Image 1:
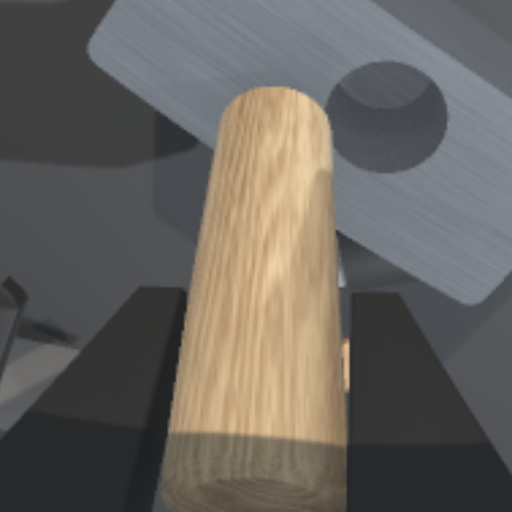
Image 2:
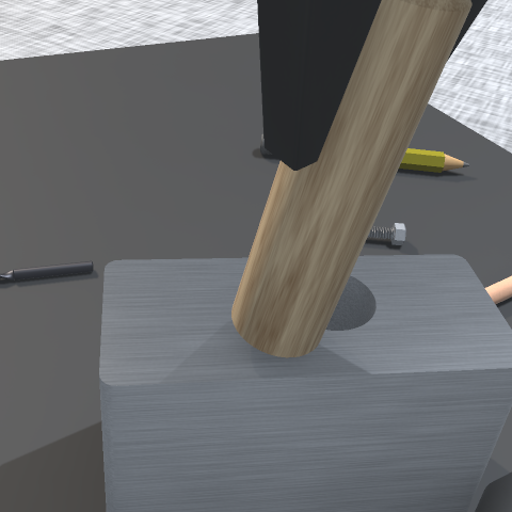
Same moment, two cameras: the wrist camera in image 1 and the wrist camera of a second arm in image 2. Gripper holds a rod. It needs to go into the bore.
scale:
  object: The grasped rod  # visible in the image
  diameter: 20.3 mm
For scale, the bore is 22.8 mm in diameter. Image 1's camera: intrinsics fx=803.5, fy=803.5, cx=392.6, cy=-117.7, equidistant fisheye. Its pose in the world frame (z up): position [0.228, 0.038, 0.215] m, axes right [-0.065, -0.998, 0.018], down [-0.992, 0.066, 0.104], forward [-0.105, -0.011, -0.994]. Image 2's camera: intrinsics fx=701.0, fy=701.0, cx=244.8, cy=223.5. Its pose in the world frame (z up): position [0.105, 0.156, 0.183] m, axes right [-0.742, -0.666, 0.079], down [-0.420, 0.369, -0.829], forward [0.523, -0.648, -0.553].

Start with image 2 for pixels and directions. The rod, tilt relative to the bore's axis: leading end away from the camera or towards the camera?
away

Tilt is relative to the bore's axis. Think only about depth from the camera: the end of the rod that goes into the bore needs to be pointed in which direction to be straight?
Toward the camera

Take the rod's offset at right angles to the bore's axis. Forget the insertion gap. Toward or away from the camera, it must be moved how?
Away from the camera

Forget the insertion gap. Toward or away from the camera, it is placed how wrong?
Too much toward the camera
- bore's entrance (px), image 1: (386,118)
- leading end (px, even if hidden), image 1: (275,128)
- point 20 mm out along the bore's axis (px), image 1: (387,166)
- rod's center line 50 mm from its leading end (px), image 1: (263,329)
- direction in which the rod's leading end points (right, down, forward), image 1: [-0.09, -0.26, 0.96]
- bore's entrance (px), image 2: (328,298)
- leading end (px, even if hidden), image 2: (274,327)
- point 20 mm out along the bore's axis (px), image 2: (341,228)
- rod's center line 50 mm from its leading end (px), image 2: (350,133)
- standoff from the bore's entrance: 2.9 mm
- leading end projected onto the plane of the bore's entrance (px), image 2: (273,337)
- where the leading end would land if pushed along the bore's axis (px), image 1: (277,122)

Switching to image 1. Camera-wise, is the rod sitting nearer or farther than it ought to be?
farther

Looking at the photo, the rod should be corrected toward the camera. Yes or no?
Yes
